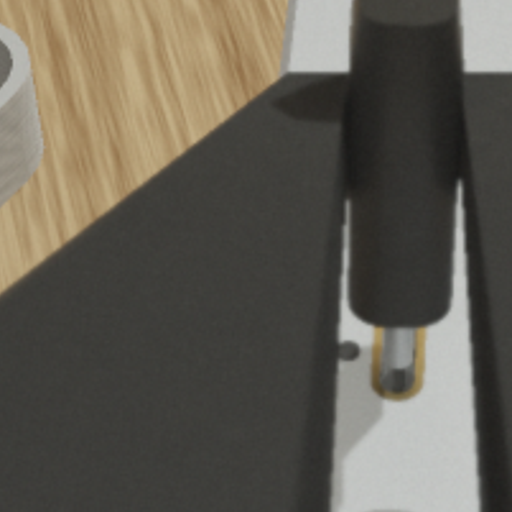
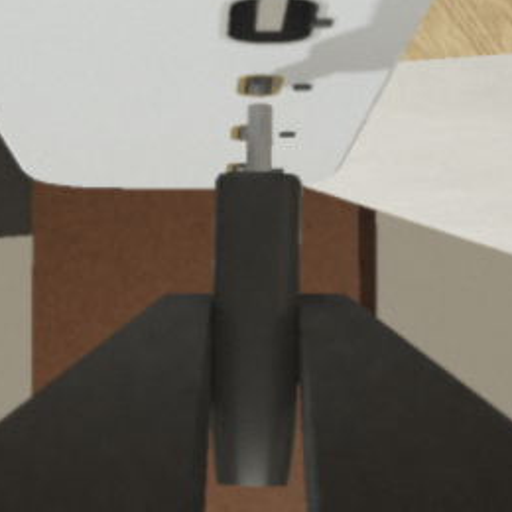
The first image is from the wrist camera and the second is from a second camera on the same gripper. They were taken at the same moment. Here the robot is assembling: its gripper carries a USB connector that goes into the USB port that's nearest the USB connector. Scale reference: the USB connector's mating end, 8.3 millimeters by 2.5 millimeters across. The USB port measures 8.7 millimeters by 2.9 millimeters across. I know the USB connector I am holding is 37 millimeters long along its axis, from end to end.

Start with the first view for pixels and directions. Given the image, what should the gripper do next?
Turn the USB connector 2° clockwise, as seen from its back end. Then slide it straight in.
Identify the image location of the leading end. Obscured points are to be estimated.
(397, 333)
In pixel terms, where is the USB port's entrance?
(398, 353)
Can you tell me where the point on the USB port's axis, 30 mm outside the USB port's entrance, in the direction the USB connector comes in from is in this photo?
(397, 88)
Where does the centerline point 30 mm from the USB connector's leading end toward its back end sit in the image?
(406, 54)
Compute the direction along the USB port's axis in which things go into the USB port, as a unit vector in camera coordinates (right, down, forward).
[0.01, 0.74, 0.67]
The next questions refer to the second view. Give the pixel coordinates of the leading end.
(260, 110)
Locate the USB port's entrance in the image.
(259, 85)
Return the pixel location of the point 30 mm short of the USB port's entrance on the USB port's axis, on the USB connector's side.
(260, 386)
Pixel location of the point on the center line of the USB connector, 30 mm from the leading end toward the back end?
(253, 411)
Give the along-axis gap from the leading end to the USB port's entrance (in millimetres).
2.5 mm
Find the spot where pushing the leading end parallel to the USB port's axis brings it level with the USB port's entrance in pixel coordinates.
(260, 85)
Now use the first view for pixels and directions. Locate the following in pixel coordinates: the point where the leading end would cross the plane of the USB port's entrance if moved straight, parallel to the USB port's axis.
(397, 353)
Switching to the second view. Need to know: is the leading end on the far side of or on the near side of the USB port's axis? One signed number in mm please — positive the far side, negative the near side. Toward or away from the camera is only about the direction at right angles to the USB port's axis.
0.0
